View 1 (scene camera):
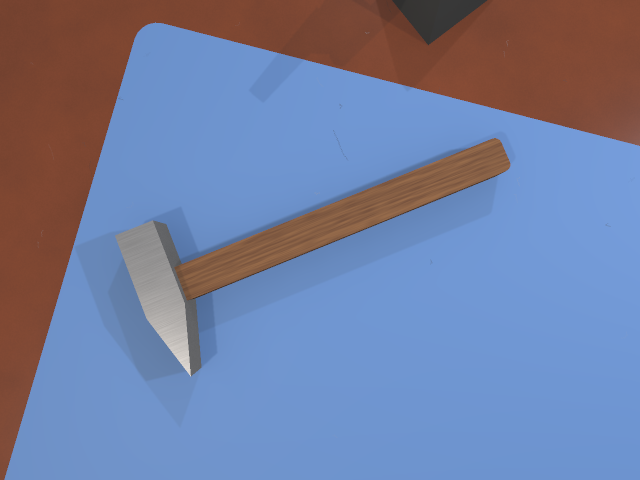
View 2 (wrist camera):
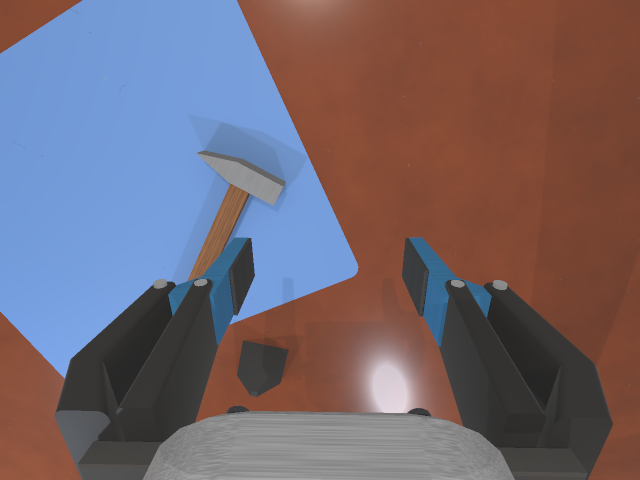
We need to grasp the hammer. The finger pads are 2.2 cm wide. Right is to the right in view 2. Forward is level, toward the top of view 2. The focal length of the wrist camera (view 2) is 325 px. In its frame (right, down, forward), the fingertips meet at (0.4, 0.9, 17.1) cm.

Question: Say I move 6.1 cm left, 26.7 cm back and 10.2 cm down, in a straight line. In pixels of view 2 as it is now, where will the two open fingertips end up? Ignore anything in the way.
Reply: (236, 432) and (306, 433)

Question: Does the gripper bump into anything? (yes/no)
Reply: no

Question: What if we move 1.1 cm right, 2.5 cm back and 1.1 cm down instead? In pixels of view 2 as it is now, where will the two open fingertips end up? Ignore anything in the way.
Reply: (278, 287) and (413, 288)

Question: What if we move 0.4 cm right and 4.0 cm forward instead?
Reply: (255, 182) and (419, 181)
